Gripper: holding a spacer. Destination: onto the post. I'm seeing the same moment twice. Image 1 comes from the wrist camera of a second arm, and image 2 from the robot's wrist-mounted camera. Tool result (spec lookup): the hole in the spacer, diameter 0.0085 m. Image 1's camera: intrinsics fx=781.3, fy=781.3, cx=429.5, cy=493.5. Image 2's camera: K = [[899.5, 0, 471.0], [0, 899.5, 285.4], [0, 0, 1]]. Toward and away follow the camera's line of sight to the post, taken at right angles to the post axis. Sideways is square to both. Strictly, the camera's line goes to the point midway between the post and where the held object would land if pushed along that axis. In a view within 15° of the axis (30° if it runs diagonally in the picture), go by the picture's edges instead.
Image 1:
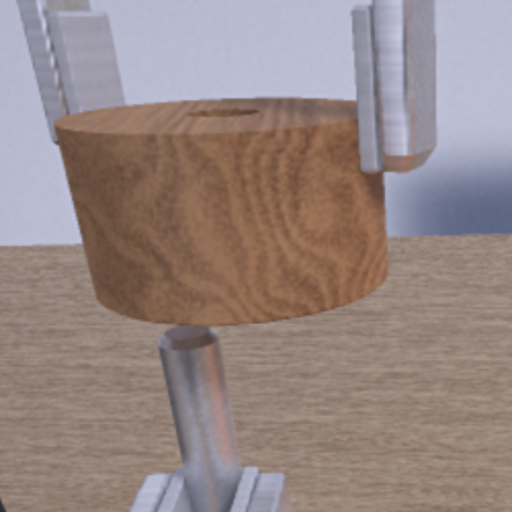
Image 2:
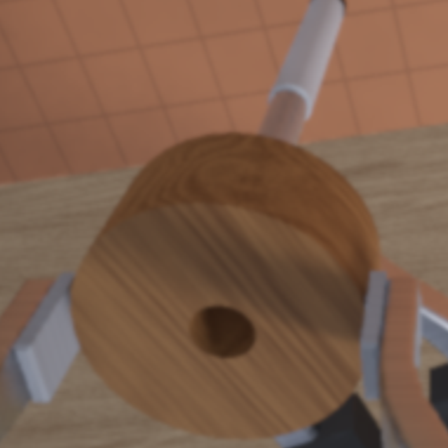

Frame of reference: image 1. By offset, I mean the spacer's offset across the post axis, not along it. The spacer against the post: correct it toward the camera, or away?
toward the camera

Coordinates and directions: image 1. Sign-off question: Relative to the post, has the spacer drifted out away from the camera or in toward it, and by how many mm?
Out away from the camera, 2 mm

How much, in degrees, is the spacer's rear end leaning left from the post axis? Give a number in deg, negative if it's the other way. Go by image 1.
0

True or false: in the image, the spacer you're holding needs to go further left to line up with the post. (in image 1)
True

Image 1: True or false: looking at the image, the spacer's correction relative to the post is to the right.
False
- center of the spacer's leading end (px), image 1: (246, 277)
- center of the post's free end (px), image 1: (187, 331)
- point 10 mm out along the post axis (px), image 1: (172, 254)
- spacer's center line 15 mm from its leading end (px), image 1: (229, 155)
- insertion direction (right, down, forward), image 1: [0.02, 0.85, 0.53]
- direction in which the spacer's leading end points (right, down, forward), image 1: [0.02, 0.85, 0.53]
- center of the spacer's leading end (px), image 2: (251, 250)
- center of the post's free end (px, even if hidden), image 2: (227, 267)
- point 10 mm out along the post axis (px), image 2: (212, 305)
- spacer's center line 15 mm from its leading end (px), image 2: (230, 310)
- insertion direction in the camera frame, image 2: [-0.01, -0.56, 0.83]
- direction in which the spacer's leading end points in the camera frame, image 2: [-0.01, -0.56, 0.83]
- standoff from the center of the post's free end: 6 mm
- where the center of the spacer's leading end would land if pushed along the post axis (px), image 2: (258, 230)
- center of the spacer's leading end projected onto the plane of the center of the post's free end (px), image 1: (252, 319)
